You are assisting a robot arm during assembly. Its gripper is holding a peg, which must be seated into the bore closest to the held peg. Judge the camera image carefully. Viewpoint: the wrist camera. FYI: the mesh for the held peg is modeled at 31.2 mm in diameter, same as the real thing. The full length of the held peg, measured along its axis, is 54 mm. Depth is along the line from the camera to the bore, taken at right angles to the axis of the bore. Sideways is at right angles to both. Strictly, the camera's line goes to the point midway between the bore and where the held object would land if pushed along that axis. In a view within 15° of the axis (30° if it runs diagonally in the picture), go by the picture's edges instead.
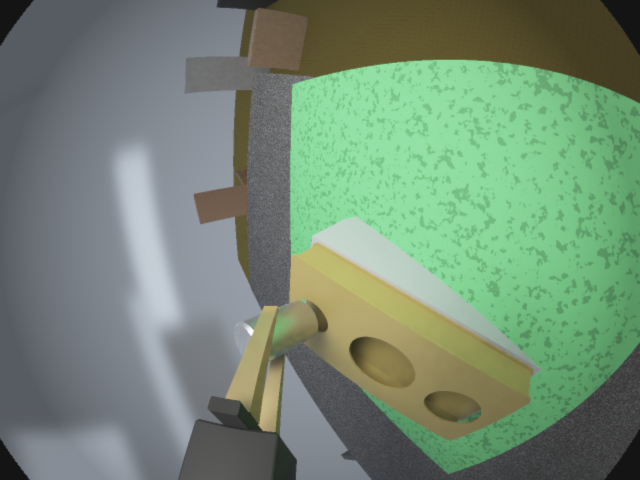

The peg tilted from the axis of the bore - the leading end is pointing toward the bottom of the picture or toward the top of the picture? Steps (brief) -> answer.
Leading end at [303, 318]
50 mm back along its center line: [250, 343]
If it were straight, that would be at [253, 357]
The difference has a component of 12.2 px toward the top of the picture
At about 1.53 px/mm, that's 12.2 / 1.53 = 8.0 mm
Its rear end leans asin(8.0 / 50) = 9° that way, so its leading end points toward the bottom of the picture
So: Down

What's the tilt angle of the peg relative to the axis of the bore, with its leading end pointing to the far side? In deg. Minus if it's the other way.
14

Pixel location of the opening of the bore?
[312, 316]

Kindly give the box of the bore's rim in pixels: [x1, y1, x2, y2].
[297, 299, 328, 332]

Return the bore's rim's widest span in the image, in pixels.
40

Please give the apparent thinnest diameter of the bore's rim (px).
20

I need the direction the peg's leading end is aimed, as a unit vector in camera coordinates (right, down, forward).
[0.63, -0.10, 0.77]

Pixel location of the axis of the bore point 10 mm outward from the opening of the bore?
[303, 323]

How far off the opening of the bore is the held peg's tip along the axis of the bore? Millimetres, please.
8.0 mm

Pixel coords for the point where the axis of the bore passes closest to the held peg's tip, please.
[305, 322]

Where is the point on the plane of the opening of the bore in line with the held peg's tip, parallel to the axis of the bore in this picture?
[310, 313]
